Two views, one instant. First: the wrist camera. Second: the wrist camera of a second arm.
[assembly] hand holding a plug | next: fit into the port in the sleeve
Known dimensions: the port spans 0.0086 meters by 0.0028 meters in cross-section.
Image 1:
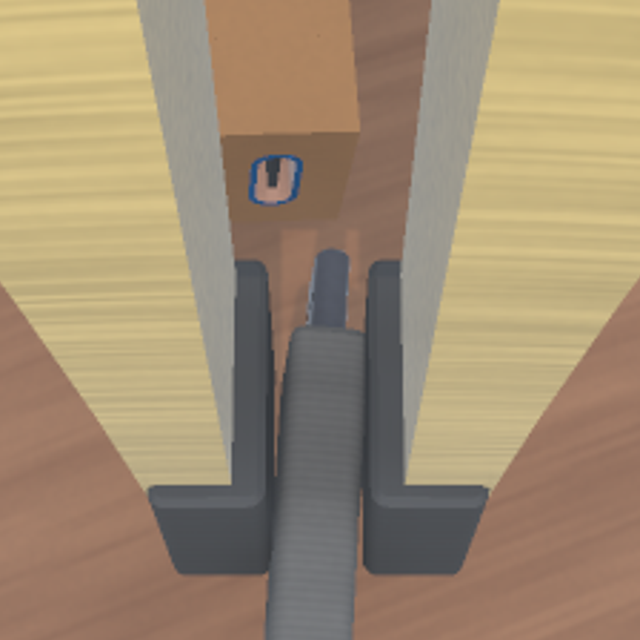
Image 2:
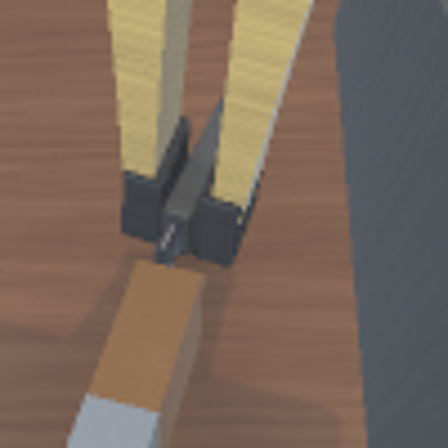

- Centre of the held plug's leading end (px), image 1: x=328, y=272
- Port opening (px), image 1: x=275, y=180
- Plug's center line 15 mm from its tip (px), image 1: x=317, y=460
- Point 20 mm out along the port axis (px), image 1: x=291, y=434
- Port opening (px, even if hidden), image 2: x=169, y=301
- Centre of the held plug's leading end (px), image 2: x=160, y=264
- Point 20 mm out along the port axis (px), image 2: x=197, y=220
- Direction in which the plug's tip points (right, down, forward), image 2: [-0.45, 0.65, -0.61]
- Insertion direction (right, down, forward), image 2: [-0.34, 0.58, -0.74]
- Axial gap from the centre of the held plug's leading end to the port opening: 0.77 cm
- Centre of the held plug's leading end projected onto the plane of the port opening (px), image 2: x=149, y=296
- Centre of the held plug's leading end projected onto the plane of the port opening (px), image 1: x=322, y=178

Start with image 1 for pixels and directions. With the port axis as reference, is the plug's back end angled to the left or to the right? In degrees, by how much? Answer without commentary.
Left, 7°

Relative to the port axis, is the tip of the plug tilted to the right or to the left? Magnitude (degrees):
Right, 7°

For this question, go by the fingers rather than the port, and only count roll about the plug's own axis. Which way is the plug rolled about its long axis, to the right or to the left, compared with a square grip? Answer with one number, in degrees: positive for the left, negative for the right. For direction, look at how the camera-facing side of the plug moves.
-5

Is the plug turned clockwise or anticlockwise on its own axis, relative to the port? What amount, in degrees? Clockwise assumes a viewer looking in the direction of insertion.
Clockwise, 1°

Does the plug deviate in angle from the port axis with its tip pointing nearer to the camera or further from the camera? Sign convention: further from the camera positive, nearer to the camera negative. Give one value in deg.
8

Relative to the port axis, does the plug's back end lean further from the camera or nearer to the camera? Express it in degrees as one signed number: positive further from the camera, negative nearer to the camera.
-8

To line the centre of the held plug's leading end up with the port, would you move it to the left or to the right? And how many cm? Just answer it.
Left, 0.35 cm

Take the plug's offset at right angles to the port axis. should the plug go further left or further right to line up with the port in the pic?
further left
